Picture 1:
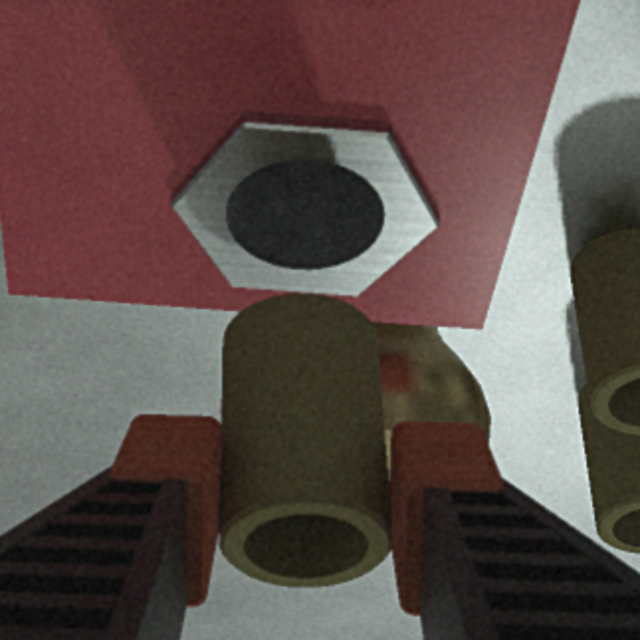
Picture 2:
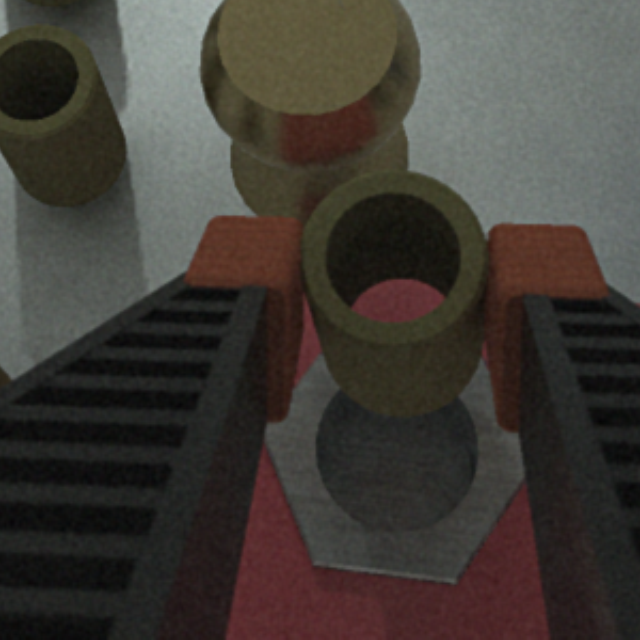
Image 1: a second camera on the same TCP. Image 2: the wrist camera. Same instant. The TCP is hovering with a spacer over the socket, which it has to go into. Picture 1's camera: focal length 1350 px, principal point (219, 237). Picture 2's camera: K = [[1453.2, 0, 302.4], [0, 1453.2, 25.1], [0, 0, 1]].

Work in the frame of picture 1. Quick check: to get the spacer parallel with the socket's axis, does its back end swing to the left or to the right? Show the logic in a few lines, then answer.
Leading end at (299, 343)
20 mm back along its center line: (303, 481)
If it were straight, that would be at (296, 481)
The difference has a component of 7.6 px to the right
At about 8.85 px/mm, that's 7.6 / 8.85 = 0.9 mm
Its back end leans asin(0.9 / 20) = 3° that way, so its leading end points to the left
Answer: left

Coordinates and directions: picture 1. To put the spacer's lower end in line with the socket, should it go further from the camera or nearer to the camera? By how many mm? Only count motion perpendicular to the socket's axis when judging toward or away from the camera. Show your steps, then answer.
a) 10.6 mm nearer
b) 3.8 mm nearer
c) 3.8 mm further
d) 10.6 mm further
Leading end at (299, 343), socket at (304, 217)
Gap along the axis ≈ 11.5 mm
Pushed straight in, it lands at (301, 273)
Its miss has a component of 56.8 px further from the camera
Scale that way ≈ 5.38 px/mm
Offset = 56.8 / 5.38 = 10.6 mm
Answer: a

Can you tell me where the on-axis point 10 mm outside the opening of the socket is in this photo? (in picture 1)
(303, 277)

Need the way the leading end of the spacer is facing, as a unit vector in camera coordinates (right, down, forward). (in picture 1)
[0.02, -0.73, 0.68]

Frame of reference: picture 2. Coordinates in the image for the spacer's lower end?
(401, 334)

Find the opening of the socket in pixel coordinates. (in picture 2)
(396, 447)

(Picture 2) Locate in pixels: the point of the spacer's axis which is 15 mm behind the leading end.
(397, 296)

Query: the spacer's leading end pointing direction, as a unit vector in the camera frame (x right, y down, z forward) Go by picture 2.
[0.09, 0.46, 0.88]

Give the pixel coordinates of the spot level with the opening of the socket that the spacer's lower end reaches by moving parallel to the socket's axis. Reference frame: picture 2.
(401, 360)

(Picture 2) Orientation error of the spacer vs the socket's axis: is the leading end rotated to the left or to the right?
right

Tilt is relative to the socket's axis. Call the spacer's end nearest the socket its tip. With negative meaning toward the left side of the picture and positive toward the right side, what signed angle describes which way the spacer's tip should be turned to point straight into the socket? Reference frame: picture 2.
-2°
